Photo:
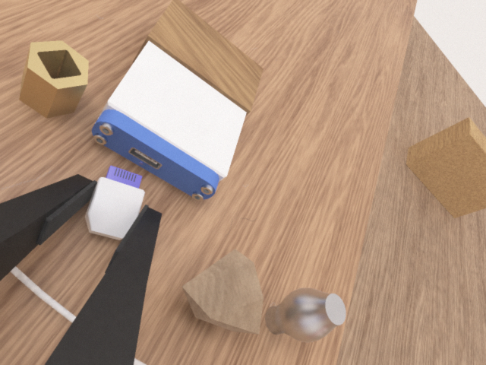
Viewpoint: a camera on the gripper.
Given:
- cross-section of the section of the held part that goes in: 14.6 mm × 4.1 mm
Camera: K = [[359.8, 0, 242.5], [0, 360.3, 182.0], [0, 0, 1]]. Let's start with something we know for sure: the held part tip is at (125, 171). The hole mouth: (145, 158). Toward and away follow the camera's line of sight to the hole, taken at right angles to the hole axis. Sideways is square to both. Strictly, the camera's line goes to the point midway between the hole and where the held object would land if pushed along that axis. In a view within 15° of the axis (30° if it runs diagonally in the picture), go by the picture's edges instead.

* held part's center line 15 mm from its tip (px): (116, 202)
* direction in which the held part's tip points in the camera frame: [0.16, -0.91, 0.37]
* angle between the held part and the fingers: 51°
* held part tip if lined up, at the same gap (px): (135, 177)
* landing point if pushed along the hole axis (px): (135, 153)
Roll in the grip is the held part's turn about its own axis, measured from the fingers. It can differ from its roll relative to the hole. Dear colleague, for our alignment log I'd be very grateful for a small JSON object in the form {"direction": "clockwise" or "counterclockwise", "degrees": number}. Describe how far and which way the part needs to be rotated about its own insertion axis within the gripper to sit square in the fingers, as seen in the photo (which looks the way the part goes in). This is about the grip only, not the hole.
{"direction": "counterclockwise", "degrees": 12}
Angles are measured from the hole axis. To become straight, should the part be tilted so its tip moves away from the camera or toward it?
It should be tilted so its tip moves away from the camera.
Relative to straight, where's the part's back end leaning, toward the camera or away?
It's leaning away from the camera.
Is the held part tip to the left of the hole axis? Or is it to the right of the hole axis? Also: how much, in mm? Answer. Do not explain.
5.1 mm left
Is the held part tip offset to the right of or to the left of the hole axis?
left
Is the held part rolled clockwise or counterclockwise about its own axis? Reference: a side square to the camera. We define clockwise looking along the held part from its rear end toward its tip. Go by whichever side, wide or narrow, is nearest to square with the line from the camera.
clockwise
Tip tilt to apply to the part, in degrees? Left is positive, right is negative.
-10°
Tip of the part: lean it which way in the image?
Right
